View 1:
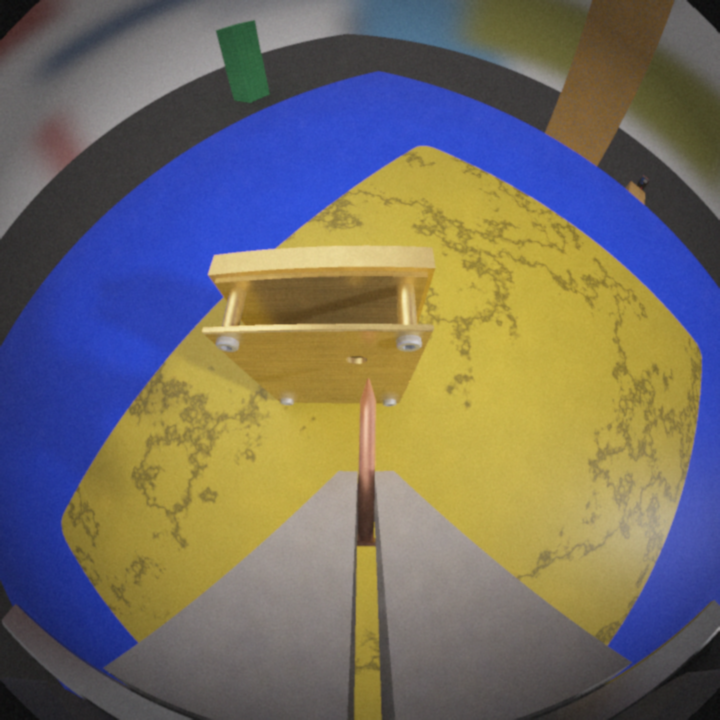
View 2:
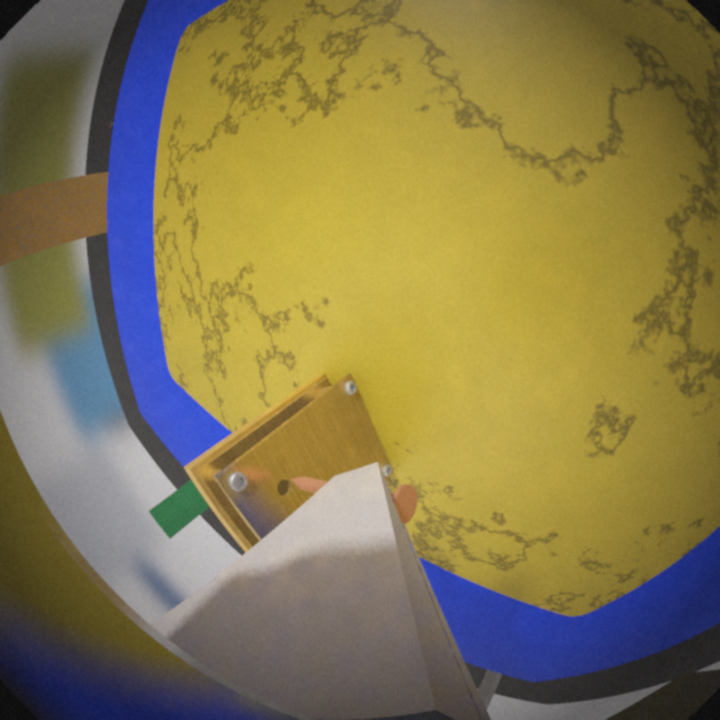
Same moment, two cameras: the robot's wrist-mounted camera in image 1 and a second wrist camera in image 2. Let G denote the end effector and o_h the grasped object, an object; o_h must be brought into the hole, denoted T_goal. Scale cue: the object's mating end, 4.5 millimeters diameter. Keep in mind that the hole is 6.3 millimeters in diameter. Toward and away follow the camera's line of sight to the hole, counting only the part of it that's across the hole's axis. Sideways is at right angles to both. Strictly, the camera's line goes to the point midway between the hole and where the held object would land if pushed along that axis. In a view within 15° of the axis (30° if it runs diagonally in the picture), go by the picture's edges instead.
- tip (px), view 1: (368, 378)
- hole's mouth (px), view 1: (356, 359)
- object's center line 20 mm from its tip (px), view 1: (367, 447)
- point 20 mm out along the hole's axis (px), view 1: (356, 427)
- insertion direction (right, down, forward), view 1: [0.00, -0.94, 0.35]
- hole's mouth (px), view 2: (284, 487)
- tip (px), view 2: (291, 479)
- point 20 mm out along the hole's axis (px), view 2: (322, 494)
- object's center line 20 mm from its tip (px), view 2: (330, 489)
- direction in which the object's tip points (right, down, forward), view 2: [-0.75, 0.14, 0.65]
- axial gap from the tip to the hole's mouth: 5 mm
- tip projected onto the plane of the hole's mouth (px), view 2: (282, 478)
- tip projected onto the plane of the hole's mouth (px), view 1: (368, 361)
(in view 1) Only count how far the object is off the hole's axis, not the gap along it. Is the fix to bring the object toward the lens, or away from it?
Toward the lens, 1 mm.
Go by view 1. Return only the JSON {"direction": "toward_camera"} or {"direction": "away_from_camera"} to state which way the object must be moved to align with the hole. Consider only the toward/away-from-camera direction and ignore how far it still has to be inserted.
{"direction": "toward_camera"}
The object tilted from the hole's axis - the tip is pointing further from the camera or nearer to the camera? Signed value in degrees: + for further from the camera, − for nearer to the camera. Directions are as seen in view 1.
4.3
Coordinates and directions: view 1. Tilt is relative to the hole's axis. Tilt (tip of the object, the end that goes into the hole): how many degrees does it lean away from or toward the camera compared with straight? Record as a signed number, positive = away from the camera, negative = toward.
4.3°
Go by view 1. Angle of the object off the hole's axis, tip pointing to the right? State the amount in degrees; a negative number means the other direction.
1.0
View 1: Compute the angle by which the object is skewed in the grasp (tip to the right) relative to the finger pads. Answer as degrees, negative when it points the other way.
1.2
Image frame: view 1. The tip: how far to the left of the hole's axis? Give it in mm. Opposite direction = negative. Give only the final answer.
-3
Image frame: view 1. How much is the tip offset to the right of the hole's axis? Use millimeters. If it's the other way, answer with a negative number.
3
